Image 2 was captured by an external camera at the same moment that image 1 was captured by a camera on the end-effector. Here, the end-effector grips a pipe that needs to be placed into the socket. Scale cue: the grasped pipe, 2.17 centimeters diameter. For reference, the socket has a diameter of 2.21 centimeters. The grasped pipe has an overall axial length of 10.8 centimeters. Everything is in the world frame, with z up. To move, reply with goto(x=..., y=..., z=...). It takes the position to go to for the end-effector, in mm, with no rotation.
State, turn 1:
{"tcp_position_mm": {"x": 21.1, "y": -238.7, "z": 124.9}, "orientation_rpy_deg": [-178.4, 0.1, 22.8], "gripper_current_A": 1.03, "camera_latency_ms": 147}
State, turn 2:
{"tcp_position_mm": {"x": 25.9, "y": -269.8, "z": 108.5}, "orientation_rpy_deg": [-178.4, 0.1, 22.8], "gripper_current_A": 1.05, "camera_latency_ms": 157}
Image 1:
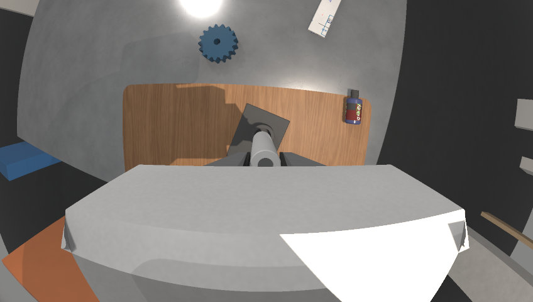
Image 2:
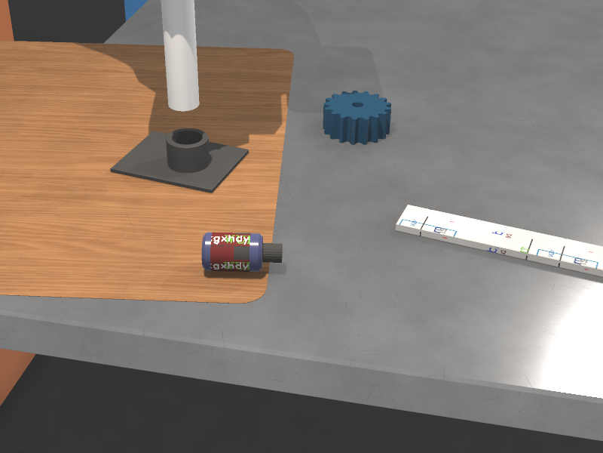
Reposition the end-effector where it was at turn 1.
goto(x=21.1, y=-238.7, z=124.9)
